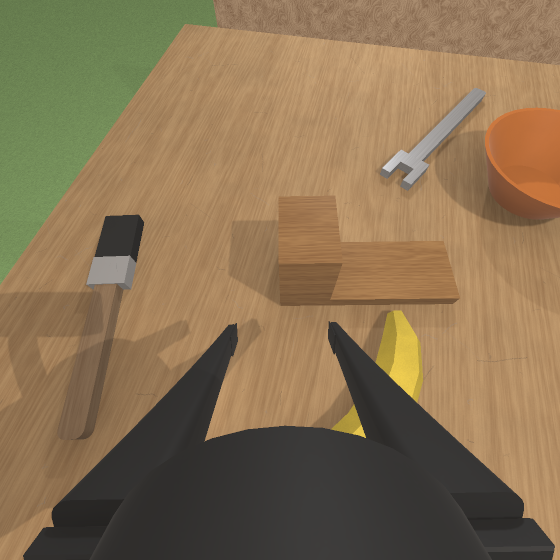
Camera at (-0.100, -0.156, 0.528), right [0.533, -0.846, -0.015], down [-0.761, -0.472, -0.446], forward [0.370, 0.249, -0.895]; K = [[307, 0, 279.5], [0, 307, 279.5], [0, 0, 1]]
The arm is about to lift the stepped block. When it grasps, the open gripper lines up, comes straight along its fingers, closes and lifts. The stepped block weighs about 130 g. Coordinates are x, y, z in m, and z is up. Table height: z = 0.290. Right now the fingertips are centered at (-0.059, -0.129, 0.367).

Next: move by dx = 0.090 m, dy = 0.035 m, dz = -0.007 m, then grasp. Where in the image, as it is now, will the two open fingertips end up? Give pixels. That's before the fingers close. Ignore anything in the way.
(273, 203) and (343, 201)

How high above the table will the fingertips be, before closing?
0.070 m

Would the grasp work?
Yes

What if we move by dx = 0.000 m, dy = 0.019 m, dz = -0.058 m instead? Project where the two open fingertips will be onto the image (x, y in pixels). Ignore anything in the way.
(227, 342) and (295, 340)

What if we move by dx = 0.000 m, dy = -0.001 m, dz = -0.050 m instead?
(248, 354) and (320, 352)

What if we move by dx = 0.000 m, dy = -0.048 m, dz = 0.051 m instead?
(328, 360) and (468, 357)

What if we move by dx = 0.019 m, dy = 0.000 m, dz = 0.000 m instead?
(257, 303) and (344, 302)
